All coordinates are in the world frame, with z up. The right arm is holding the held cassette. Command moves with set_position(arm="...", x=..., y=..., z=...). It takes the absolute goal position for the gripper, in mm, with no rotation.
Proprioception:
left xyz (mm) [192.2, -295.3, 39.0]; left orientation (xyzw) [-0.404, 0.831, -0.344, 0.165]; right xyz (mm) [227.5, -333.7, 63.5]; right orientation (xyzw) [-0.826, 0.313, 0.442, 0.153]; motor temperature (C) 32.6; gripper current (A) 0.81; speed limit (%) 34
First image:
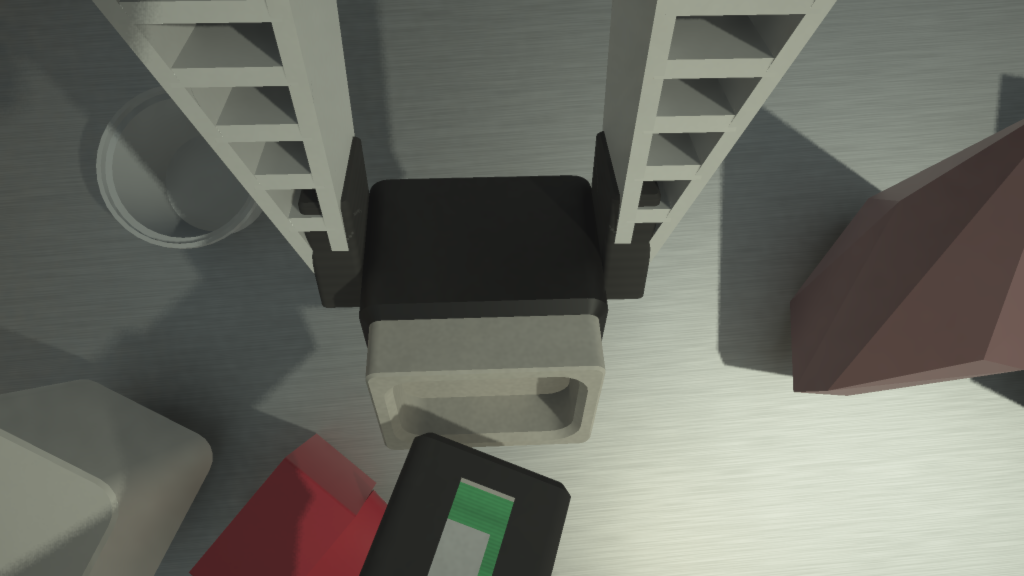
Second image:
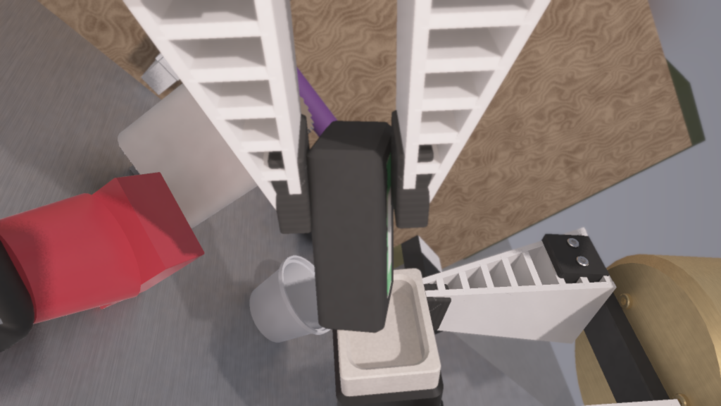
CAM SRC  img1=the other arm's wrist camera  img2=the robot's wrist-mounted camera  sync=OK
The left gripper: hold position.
set_position(arm="left", x=192.2, y=-295.3, z=39.0)
